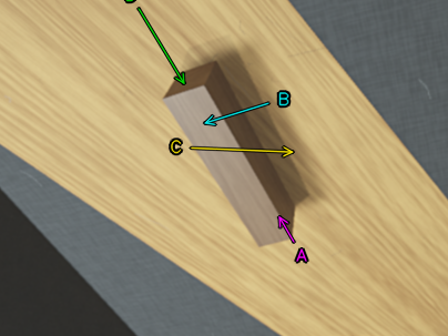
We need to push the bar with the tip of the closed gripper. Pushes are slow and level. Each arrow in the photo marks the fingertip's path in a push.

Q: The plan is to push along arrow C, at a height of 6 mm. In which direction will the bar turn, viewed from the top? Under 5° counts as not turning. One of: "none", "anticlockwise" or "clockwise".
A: clockwise
